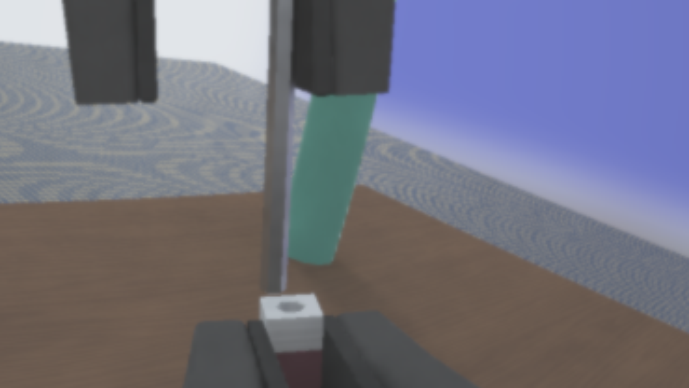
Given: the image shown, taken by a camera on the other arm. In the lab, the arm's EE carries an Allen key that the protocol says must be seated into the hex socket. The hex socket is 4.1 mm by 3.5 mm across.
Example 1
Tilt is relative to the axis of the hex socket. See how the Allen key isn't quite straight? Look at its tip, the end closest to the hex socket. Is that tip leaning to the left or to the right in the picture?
Left
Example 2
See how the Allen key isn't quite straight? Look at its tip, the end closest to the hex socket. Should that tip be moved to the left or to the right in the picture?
Right
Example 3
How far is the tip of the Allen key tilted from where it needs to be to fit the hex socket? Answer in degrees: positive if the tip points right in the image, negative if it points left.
-2°
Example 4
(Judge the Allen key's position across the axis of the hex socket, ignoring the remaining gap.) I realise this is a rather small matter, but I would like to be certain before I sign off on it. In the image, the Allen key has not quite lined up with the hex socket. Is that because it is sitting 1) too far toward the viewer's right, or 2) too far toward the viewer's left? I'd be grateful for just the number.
2
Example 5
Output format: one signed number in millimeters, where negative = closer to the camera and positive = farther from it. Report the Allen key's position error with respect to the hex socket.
-3
